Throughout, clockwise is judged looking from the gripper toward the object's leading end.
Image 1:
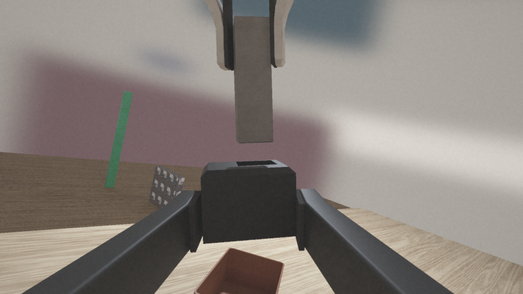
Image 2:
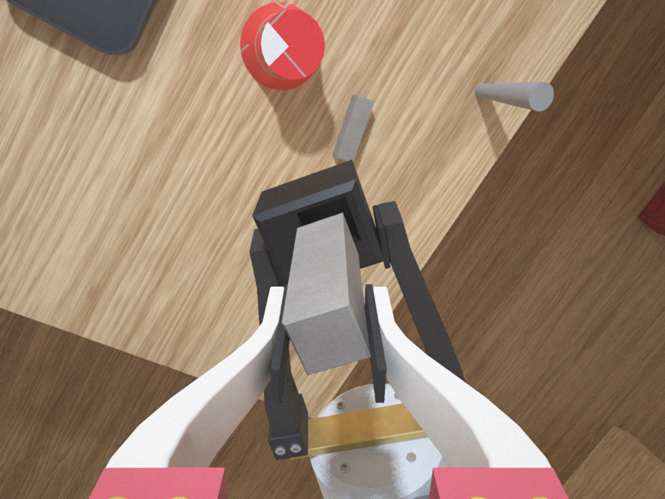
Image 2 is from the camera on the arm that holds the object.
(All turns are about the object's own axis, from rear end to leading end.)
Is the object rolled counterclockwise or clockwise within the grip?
counterclockwise
